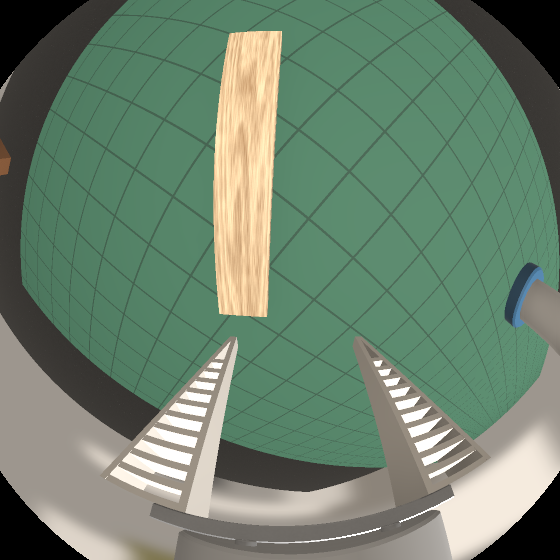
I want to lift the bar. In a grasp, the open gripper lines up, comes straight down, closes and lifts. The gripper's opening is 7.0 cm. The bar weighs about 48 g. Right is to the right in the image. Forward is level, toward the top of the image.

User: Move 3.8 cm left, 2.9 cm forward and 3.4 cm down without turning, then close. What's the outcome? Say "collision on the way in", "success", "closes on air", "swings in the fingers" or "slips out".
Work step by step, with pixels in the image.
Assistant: Open fingertips: (190, 274) and (290, 275)
Their height above the table: 0.4 cm
Way in: clear.
The fingers overlap it by 0.9 cm from their tips.
Width at the pads: 3.3 cm
Once gripped, the pads press on it head-on.
Weight: about 48 g
Center of mass: (244, 162), 7.2 cm horizontally from the middle of where it's gripped
The pads can hold that.
Answer: success

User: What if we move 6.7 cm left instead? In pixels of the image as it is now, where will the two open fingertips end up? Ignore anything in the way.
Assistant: (144, 333) and (242, 343)

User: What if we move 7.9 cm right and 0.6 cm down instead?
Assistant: (364, 334) and (442, 326)
